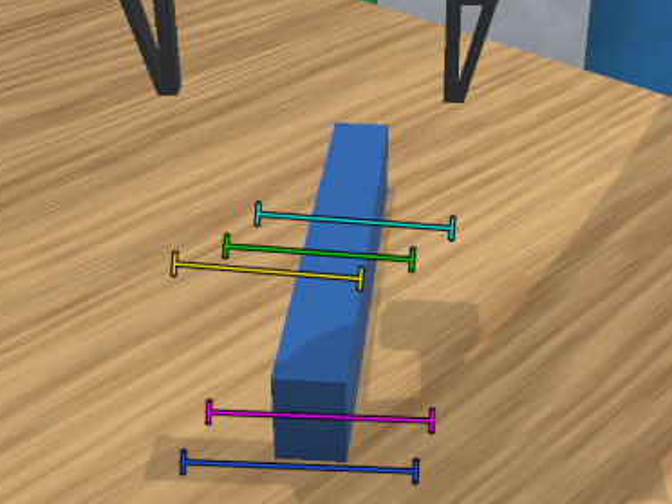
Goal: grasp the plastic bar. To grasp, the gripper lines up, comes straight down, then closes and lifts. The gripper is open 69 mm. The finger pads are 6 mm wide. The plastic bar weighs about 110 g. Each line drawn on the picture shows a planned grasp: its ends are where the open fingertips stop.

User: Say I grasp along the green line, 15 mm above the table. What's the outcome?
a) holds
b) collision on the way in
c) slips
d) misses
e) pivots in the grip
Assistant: a
